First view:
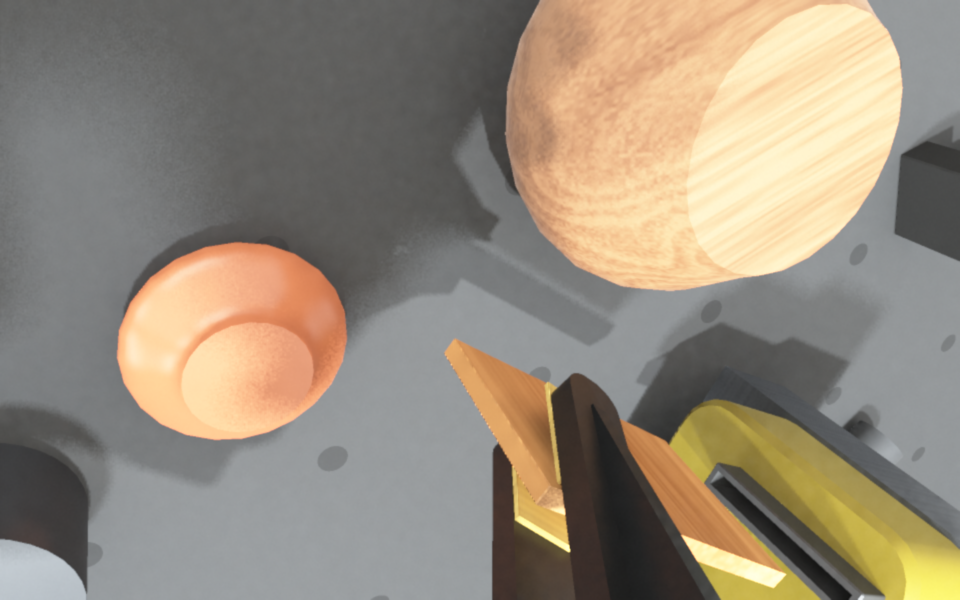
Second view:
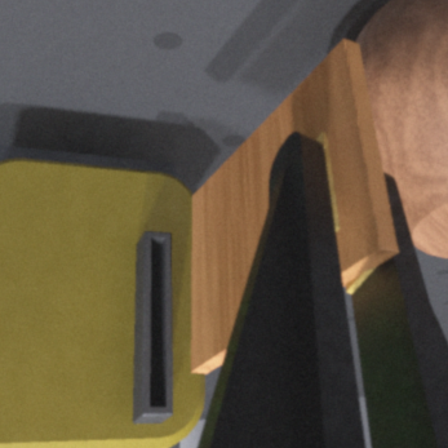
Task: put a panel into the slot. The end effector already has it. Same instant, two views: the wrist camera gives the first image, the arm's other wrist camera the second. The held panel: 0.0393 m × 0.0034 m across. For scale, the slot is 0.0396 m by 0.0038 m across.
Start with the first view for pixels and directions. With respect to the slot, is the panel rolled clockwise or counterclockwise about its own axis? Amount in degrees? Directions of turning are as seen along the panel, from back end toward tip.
3° clockwise
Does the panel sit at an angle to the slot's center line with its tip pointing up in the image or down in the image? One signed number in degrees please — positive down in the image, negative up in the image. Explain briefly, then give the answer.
Tip at (714, 506)
50 mm back along its center line: (547, 435)
If it were straight, that would be at (530, 474)
The difference has a component of 41.3 px up in the image
At about 6.1 px/mm, that's 41.3 / 6.1 = 6.8 mm
Its back end leans asin(6.8 / 50) = 8° that way, so its tip points down in the image
So: 8
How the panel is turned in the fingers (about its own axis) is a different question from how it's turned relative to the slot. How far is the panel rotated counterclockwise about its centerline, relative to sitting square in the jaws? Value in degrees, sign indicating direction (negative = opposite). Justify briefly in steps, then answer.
Across its tip, its midline runs from (708, 512) to (719, 500)
Square in the fingers, that would run from (707, 511) to (720, 502)
So it's rolled about 13° counterclockwise
So: 13
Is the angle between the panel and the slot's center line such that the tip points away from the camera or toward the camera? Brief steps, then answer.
If it were straight, the panel would be seen about 36° from end-on
It's seen about 34° from end-on
Its back end leans 36 - 34 = 2° toward the camera, so its tip points away from the camera
So: Away
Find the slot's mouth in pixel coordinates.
(774, 533)
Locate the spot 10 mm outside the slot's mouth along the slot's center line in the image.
(747, 529)
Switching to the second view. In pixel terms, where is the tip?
(198, 278)
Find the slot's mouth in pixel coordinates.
(158, 316)
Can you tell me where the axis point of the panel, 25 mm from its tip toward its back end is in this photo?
(253, 231)
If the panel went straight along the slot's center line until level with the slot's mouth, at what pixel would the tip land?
(170, 309)
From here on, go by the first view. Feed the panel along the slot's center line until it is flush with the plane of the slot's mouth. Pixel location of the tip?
(776, 517)
